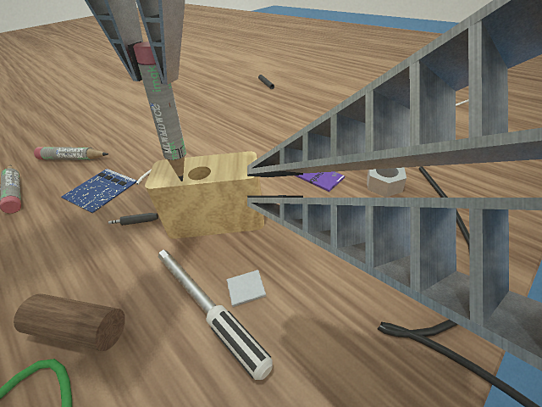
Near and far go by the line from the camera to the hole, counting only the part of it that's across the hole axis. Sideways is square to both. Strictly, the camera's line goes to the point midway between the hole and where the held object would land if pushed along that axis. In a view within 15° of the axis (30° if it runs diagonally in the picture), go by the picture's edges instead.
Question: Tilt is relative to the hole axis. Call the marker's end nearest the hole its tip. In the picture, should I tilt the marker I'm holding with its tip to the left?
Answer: No
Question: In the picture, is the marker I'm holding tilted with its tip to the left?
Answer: Yes
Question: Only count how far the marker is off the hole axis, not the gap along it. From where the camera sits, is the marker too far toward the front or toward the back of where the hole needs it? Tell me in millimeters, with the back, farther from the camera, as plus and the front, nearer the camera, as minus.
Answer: -6 mm
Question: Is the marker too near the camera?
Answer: Yes
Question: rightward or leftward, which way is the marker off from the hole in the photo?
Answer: leftward
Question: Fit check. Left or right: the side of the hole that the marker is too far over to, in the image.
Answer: Left
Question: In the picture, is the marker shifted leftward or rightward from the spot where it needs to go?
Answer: It's shifted leftward.
